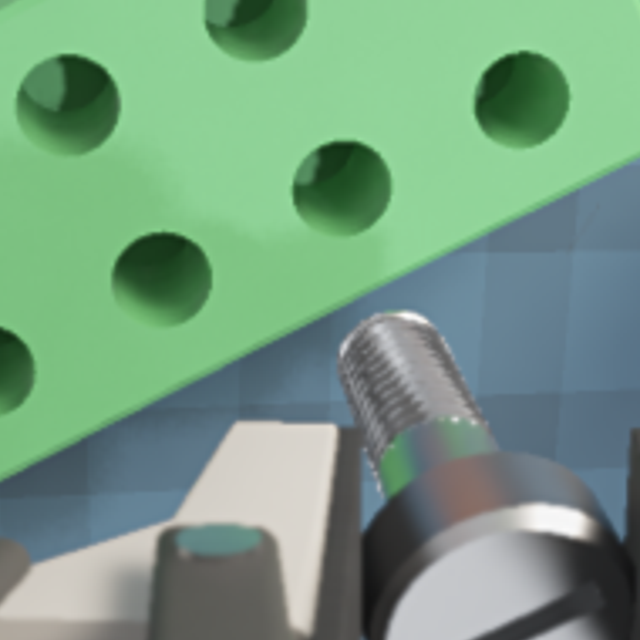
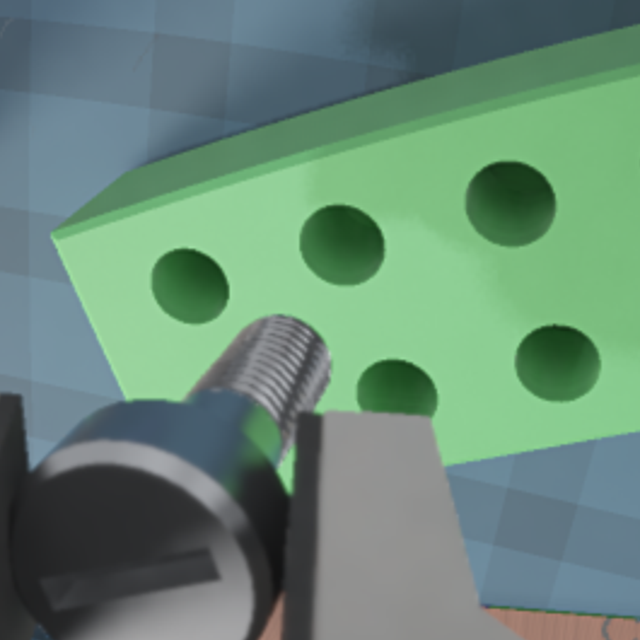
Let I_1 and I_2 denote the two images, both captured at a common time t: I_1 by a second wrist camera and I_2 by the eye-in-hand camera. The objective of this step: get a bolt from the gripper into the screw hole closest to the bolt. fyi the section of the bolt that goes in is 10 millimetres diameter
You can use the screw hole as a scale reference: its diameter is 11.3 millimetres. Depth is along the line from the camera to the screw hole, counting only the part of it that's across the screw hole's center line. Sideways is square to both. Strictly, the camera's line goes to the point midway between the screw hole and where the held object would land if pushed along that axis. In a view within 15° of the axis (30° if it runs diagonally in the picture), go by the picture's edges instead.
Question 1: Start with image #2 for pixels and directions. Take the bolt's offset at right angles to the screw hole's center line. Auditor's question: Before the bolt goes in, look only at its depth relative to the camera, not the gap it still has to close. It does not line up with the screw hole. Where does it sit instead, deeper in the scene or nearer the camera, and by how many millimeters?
Nearer the camera, 5.0 mm

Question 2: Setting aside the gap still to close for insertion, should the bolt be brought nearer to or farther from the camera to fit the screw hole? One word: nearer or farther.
farther

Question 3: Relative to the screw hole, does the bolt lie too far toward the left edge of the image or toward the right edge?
It lies too far toward the right edge.

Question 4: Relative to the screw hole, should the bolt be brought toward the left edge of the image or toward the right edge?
It should be brought toward the left edge.

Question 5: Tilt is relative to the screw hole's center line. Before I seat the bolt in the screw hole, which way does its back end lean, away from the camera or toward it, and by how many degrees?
Toward the camera, by 5.3 degrees.
